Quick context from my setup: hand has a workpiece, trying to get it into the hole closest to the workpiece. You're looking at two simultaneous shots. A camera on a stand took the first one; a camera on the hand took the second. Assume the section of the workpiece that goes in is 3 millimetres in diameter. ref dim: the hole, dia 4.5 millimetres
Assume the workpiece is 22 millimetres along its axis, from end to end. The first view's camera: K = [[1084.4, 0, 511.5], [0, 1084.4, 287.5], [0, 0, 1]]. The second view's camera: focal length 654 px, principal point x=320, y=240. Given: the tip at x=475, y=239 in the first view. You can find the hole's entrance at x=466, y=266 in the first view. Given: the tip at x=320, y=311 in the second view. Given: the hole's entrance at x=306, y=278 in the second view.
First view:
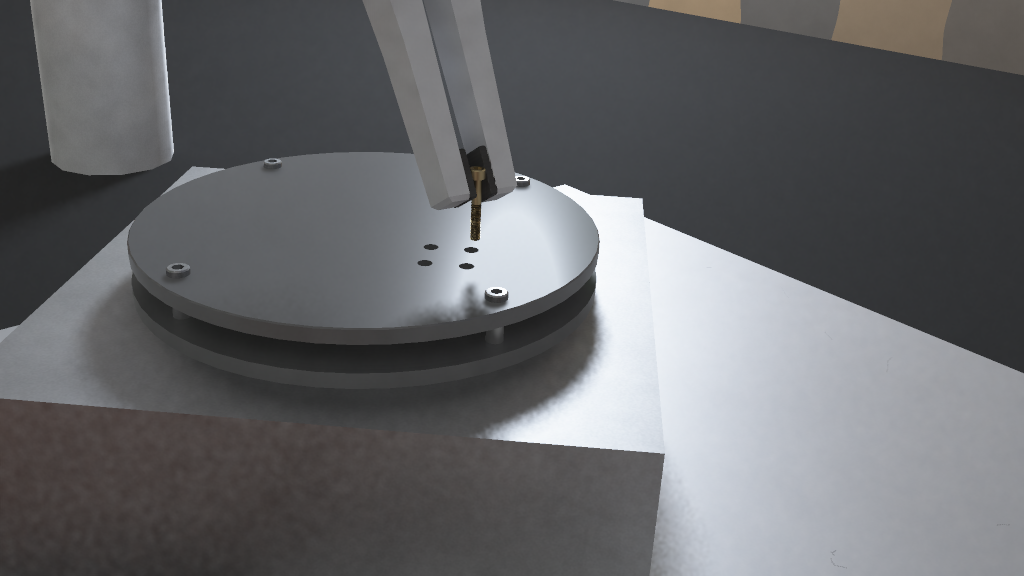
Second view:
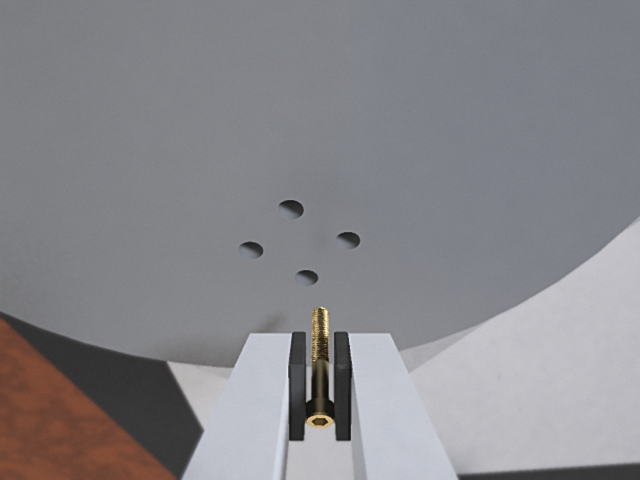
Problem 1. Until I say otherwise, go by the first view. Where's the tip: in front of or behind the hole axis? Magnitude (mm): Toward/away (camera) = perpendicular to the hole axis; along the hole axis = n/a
1.4 mm behind
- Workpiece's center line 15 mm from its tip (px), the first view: x=476, y=190
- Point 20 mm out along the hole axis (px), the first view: x=468, y=201
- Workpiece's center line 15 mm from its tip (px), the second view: x=320, y=385
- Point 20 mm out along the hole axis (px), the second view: x=304, y=369
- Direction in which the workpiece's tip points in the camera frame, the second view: [0.00, -0.71, 0.71]
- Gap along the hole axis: 8.1 mm
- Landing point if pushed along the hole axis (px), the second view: x=320, y=277
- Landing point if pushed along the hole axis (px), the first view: x=474, y=264
